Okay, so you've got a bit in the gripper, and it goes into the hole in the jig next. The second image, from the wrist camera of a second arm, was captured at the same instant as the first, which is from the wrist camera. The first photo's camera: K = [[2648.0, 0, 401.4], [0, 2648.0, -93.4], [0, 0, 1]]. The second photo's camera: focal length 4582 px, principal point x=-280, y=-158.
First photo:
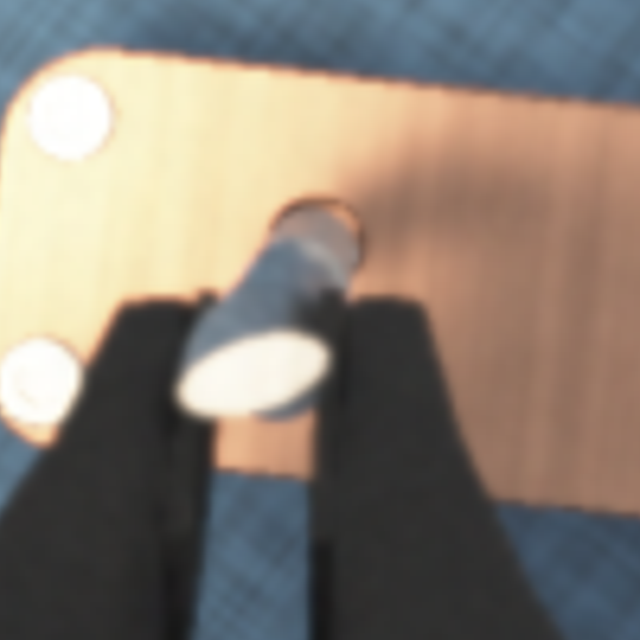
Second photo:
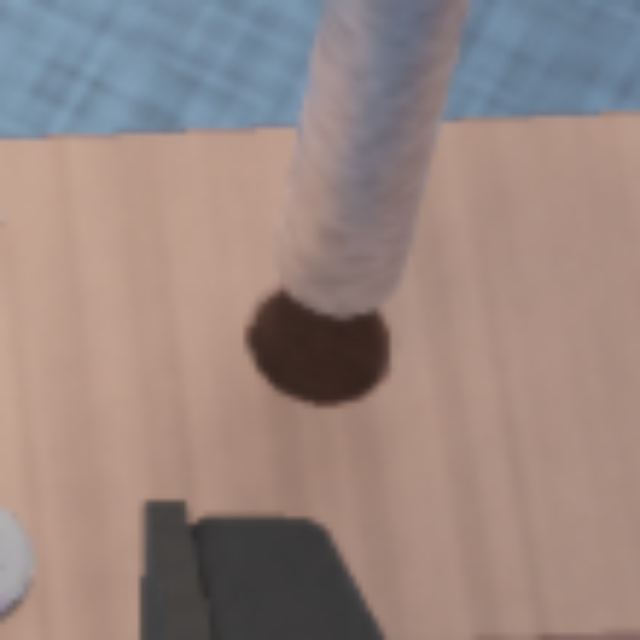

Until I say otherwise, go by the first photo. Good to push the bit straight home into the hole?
Yes. It's lined up and straight, so slide it straight in.
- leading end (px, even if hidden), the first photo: x=312, y=253
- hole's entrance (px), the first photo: x=315, y=247
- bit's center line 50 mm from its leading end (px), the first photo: x=281, y=318
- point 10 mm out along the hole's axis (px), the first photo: x=310, y=256
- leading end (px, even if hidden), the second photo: x=338, y=265
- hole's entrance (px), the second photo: x=321, y=338
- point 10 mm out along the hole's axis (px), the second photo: x=342, y=242
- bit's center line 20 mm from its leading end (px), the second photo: x=384, y=53
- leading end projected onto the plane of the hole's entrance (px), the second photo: x=322, y=337
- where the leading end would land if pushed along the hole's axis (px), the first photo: x=315, y=246
